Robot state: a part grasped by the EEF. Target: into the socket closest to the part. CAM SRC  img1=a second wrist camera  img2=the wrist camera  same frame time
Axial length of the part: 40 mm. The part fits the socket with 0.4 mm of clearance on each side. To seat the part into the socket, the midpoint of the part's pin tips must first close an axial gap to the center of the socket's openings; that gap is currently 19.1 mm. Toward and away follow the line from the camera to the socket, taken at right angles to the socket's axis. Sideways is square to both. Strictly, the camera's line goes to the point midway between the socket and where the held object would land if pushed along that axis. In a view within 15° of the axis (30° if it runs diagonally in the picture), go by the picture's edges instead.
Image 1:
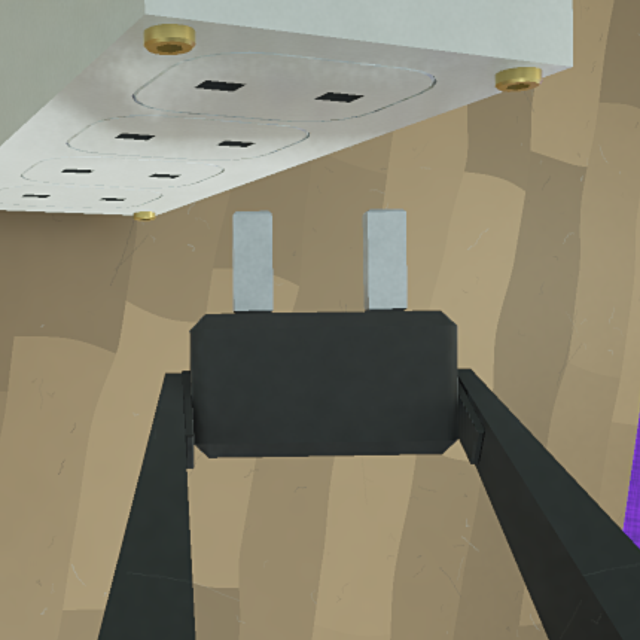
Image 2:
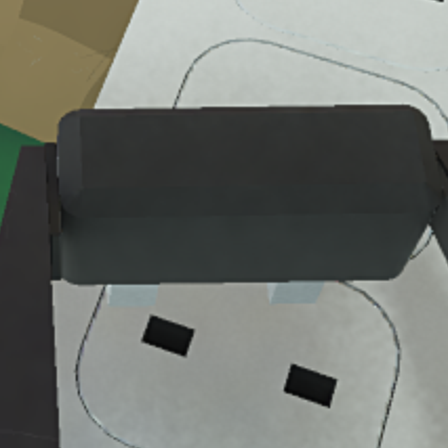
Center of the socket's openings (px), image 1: (281, 91)
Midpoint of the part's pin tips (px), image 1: (317, 211)
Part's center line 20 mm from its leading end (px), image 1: (319, 331)
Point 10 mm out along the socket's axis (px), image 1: (282, 153)
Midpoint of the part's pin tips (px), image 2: (210, 293)
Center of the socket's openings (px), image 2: (238, 360)
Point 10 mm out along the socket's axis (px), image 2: (247, 335)
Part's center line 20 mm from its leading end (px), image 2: (228, 228)
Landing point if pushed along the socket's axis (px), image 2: (196, 344)
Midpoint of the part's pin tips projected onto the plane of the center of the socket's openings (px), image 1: (316, 95)
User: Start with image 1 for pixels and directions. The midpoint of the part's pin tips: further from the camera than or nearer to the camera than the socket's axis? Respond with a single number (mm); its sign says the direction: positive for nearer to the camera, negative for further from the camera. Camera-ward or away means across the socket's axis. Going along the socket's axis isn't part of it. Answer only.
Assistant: -3
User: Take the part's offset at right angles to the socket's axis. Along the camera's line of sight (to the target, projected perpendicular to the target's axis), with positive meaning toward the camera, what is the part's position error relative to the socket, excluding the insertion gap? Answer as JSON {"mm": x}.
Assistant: {"mm": -3}
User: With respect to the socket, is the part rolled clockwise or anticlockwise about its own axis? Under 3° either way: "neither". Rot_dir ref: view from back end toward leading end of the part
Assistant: Anticlockwise
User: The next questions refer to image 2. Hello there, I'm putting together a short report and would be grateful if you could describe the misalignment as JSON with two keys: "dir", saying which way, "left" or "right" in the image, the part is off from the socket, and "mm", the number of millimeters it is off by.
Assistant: {"dir": "left", "mm": 7}
